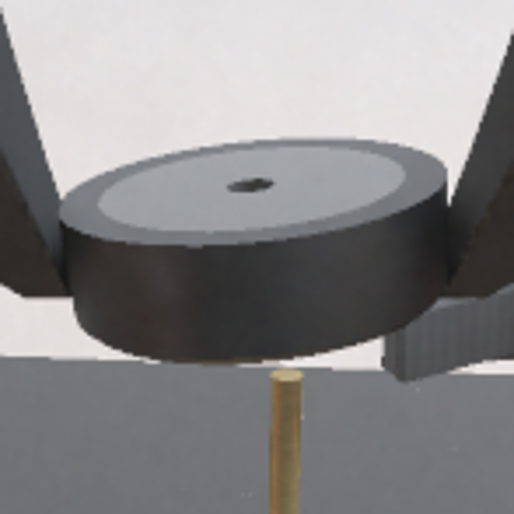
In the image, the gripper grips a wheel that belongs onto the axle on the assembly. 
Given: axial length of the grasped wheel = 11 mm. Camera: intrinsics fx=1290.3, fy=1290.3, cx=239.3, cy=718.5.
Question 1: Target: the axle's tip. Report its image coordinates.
(286, 374)
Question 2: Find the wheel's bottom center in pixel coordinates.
(259, 297)
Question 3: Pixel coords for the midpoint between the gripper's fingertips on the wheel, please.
(254, 267)
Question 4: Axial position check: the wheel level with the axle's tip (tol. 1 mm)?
No
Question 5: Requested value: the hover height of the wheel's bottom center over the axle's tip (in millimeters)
9.0 mm
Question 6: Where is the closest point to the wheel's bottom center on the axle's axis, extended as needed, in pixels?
(288, 290)
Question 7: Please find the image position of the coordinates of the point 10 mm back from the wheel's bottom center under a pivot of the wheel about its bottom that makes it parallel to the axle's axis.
(260, 195)
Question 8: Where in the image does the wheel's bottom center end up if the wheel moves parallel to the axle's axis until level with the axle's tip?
(259, 382)
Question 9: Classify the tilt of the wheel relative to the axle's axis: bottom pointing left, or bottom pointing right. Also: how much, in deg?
Right, 5°
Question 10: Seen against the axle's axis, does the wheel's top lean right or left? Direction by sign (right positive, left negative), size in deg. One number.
-5
